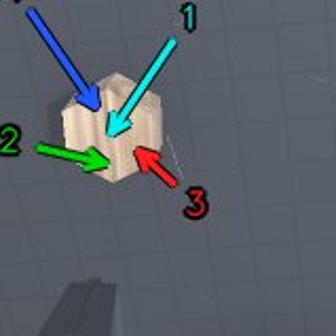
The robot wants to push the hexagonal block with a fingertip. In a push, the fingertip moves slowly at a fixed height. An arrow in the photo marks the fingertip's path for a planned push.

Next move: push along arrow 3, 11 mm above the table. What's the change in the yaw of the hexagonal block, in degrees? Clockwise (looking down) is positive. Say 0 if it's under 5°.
0
